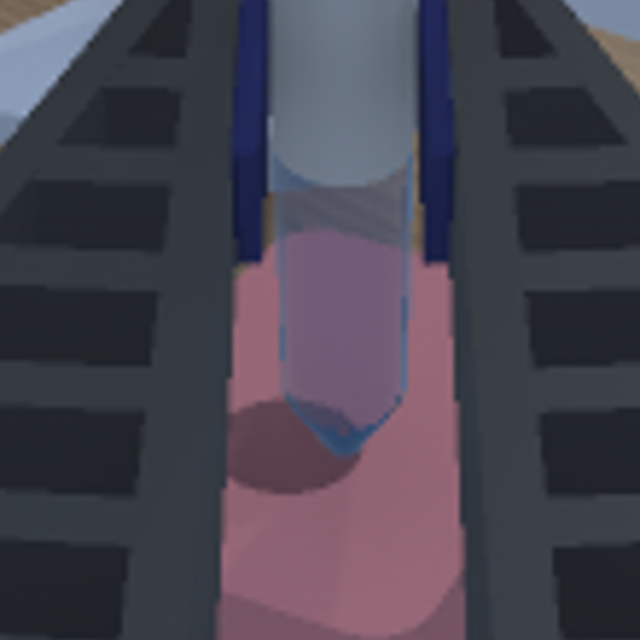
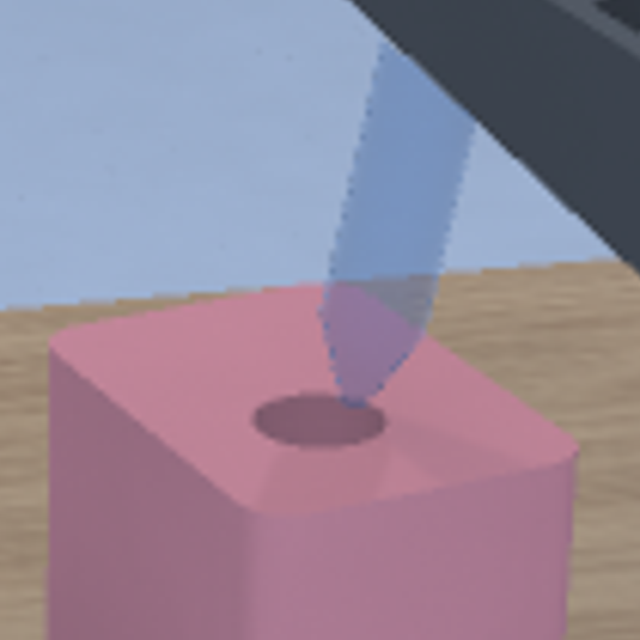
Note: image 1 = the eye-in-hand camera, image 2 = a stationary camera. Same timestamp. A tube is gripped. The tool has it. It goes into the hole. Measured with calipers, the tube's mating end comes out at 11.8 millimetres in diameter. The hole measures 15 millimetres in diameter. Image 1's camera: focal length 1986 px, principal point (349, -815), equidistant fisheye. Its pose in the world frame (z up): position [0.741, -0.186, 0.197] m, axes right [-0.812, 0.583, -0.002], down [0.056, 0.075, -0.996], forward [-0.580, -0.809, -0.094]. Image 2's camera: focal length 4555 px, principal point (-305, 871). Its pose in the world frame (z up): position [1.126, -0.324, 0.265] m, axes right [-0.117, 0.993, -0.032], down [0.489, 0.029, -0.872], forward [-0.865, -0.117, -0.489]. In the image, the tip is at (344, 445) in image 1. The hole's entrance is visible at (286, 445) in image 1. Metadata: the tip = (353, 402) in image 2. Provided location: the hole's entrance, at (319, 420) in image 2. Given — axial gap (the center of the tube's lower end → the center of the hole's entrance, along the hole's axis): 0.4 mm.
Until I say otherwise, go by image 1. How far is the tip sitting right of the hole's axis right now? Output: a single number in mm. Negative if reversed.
6

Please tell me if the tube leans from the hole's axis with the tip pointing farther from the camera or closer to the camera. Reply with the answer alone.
farther

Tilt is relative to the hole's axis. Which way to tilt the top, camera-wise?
Away from the camera.
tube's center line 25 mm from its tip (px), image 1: (344, 287)
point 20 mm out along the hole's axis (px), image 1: (282, 292)
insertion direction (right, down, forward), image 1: [0.00, 1.00, 0.09]
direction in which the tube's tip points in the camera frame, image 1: [0.00, 0.96, 0.29]
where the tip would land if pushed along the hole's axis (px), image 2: (353, 405)
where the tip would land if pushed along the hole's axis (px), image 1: (344, 449)

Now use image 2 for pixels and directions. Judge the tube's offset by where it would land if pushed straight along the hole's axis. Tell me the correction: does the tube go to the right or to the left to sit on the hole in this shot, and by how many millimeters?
To the left, 4 millimeters

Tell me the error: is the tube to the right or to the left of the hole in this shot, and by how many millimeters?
To the right, 4 millimeters
